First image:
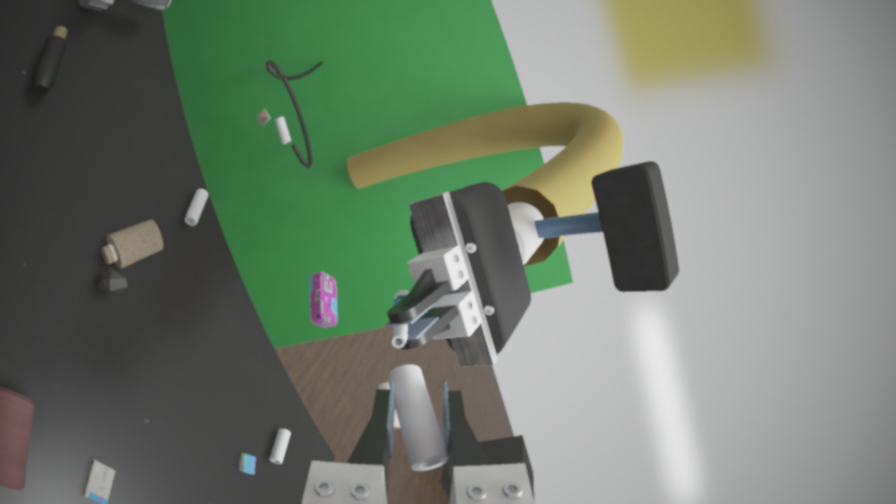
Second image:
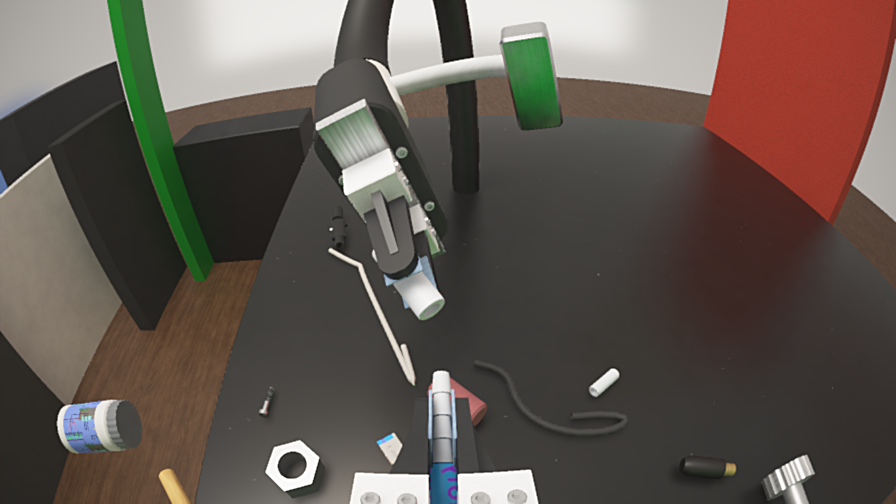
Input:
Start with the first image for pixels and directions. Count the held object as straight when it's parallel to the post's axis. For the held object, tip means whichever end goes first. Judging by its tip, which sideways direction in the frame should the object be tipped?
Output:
Right
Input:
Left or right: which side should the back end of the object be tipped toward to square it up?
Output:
Left
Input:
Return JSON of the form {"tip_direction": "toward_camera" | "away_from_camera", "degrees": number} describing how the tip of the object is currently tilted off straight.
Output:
{"tip_direction": "toward_camera", "degrees": 31}
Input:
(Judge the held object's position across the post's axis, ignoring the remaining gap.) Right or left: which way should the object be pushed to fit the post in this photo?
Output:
It should be pushed to the left.
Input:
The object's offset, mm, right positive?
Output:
2.8 mm
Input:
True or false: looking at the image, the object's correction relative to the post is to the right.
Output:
False
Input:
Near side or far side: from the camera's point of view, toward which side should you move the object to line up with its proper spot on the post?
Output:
Near side
